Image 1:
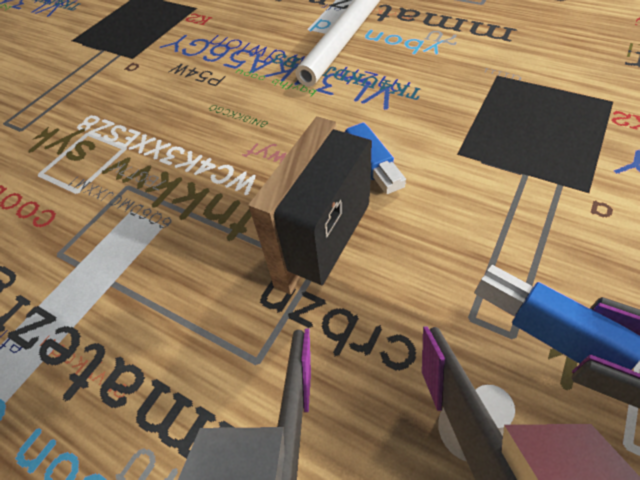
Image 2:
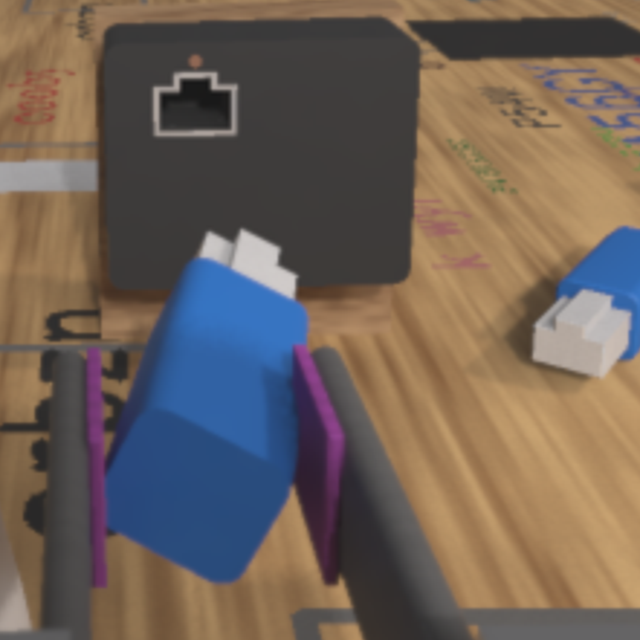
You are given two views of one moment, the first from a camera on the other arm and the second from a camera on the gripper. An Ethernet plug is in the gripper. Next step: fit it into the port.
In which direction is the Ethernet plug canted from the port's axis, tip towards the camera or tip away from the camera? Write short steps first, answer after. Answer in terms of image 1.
If it were straight, the Ethernet plug would be seen about 93° from end-on
It's seen about 85° from end-on
Its back end leans 93 - 85 = 8° towards the camera, so its tip points away from the camera
Answer: Away

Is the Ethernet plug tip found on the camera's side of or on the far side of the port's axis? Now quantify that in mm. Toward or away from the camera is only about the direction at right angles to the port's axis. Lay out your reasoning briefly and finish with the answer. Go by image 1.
Image 1: tip at [482, 279], port at [333, 218]
Image 2: tip at [240, 275], port at [195, 110]
Let g be the gap along the axis, d the offset away from image 1's camera, and s the offset downward in image 1
s ≈ 2.2 mm
In image 1 it looks 57.2 mm out along the axis: 0.95 g + 0.3 d = 57.2
In image 2 it looks 20.5 mm out along the axis: 0.28 g + 0.92 d + 0.27 s = 20.5
Solving: g = 59.1 mm, d = 3.7 mm
Answer: Far side, 3.7 mm

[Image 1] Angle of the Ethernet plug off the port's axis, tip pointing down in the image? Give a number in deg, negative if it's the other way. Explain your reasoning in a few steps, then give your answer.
Tip at [482, 279]
30 mm back along its center line: [568, 326]
If it were straight, that would be at [573, 312]
The difference has a component of 15.0 px down in the image
At about 3.04 px/mm, that's 15.0 / 3.04 = 4.9 mm
Its back end leans asin(4.9 / 30) = 9° that way, so its tip points up in the image
Answer: -9

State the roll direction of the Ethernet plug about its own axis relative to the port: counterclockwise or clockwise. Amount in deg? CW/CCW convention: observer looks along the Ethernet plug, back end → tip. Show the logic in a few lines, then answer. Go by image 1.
Across its tip, its midline runs from [477, 288] to [488, 269]
Matched to the port, that would run from [480, 285] to [485, 272]
So it's rolled about 25° clockwise
Answer: Clockwise, 25°

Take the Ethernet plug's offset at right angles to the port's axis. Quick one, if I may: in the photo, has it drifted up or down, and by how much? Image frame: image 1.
Down, 2.2 mm

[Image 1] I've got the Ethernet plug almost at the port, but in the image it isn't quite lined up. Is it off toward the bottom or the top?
bottom
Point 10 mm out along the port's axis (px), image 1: [357, 227]
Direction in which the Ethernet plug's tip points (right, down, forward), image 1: [-0.77, -0.48, 0.43]
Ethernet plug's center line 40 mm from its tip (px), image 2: [201, 445]
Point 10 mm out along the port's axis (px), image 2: [200, 127]
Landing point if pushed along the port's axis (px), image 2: [195, 134]
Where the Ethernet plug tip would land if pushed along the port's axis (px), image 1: [334, 224]

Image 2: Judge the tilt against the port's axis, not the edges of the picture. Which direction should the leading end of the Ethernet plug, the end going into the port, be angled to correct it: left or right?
left

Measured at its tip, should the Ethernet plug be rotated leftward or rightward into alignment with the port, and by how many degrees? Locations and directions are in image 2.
Leftward, 11°
